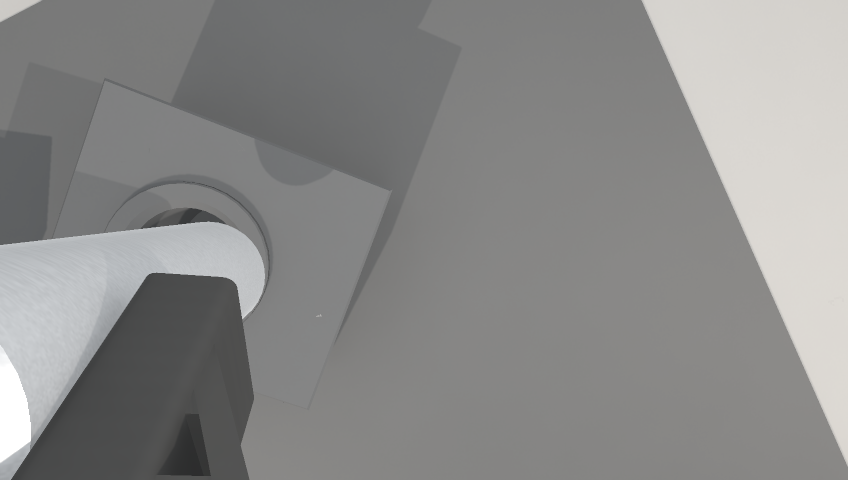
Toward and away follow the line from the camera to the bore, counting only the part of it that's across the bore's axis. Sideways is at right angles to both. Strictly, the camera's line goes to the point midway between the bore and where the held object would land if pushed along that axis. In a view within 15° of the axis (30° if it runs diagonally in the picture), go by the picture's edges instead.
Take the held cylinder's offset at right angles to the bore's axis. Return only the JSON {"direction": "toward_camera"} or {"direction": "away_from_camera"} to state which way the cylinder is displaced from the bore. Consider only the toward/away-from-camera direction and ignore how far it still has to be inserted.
{"direction": "toward_camera"}

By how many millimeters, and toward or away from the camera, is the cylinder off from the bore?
12.4 mm toward the camera.
